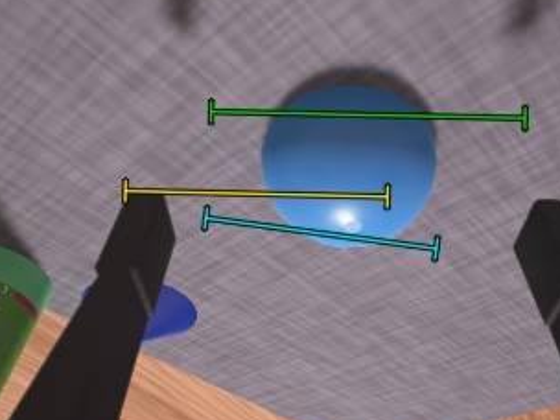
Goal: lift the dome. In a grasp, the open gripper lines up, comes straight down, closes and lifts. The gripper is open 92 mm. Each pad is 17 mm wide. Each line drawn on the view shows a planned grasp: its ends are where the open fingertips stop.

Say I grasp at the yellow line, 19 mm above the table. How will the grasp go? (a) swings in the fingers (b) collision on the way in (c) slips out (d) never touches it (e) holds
b
